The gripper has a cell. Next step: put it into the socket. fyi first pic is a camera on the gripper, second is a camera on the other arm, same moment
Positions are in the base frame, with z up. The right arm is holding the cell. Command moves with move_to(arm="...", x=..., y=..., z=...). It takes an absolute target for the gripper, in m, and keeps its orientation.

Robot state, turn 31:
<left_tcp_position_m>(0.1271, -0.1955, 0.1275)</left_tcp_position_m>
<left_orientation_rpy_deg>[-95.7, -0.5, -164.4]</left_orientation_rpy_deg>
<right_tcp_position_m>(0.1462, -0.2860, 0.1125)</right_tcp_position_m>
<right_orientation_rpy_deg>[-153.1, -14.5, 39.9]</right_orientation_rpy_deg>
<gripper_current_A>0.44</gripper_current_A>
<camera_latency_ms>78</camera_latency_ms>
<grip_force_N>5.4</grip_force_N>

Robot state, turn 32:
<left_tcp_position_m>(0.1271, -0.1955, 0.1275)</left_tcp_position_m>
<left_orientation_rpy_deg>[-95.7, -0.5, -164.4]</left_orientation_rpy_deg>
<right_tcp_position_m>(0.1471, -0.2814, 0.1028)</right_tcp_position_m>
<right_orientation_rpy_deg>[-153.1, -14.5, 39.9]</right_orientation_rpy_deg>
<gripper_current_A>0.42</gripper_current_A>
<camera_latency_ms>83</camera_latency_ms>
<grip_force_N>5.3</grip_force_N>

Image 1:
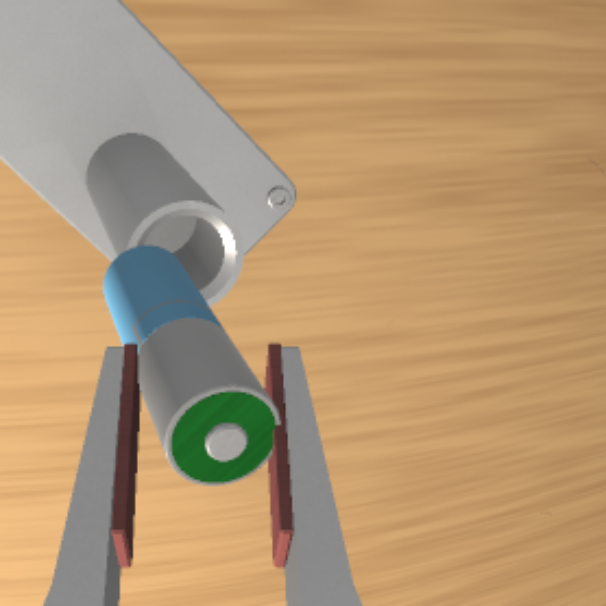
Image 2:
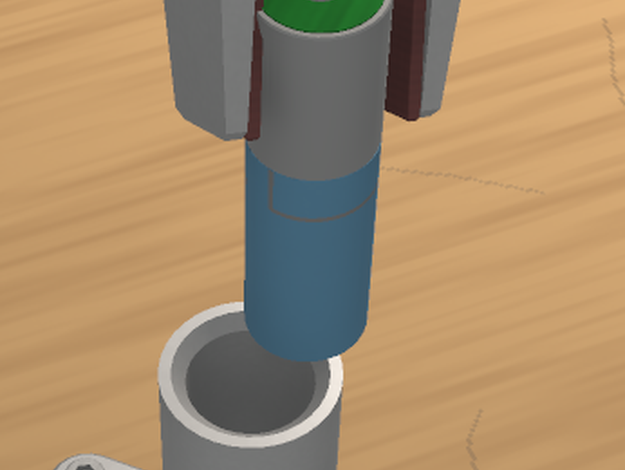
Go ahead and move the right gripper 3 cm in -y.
move_to(arm="right", x=0.1471, y=-0.3114, z=0.1028)

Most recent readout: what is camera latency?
83 ms

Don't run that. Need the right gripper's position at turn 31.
(0.1462, -0.2860, 0.1125)
